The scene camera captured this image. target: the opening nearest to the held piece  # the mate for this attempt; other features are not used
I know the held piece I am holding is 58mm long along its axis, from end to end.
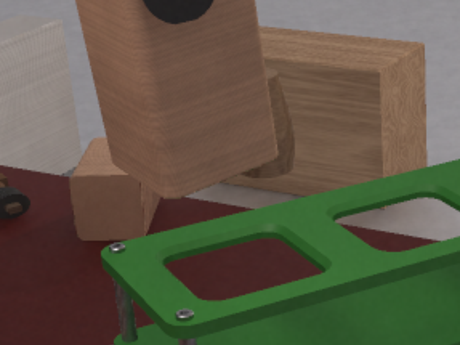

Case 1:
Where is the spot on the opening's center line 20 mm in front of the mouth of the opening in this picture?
(236, 197)
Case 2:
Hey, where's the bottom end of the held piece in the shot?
(194, 159)
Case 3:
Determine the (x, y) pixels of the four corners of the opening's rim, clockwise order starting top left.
(155, 252), (273, 222), (332, 267), (207, 301)
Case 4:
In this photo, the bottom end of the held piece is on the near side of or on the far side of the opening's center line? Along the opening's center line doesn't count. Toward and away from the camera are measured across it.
Near side
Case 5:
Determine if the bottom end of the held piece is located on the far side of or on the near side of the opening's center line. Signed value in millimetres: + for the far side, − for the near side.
-4.3
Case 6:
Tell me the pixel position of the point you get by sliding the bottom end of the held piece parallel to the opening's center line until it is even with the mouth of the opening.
(206, 269)
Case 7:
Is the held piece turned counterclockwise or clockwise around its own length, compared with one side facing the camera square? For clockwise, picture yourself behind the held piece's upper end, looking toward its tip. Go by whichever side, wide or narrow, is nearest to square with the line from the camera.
Counterclockwise
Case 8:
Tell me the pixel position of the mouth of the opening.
(242, 259)
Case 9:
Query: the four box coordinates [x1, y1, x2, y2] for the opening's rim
[155, 222, 332, 301]
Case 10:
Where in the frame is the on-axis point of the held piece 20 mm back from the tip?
(182, 93)
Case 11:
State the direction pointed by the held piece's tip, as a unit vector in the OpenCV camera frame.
[0.10, 0.83, 0.55]
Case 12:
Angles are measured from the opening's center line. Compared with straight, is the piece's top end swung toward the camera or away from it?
The top end is swung toward the camera.
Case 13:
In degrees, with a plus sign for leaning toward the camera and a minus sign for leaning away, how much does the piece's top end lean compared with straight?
+5°
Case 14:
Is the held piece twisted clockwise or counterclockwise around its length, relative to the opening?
Counterclockwise
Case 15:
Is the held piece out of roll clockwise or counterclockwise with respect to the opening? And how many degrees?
6° counterclockwise
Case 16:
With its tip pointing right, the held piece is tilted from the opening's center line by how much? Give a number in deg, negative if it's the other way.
+4
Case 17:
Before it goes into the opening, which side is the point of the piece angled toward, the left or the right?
It's angled toward the right.
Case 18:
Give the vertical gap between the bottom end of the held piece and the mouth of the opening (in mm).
34.5
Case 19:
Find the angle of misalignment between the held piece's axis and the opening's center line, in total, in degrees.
7
